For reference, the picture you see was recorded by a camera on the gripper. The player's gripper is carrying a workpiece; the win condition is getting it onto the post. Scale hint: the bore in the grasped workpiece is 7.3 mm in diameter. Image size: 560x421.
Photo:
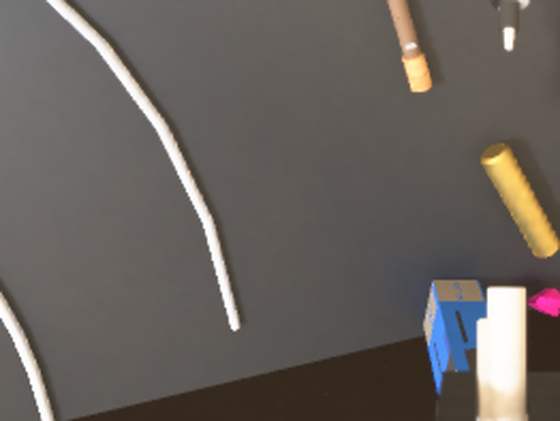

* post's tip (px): [509, 48]
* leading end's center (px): [506, 287]
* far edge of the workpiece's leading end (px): [506, 287]
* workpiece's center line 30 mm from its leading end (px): [506, 411]
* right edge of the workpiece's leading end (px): [525, 287]
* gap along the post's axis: 69.7 mm
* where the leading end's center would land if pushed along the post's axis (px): [509, 39]
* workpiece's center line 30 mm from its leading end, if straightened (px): [505, 412]

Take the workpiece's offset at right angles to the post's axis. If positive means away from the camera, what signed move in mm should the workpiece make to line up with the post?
+6.9 mm

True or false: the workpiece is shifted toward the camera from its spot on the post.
True

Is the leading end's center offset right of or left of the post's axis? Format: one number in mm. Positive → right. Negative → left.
0.1
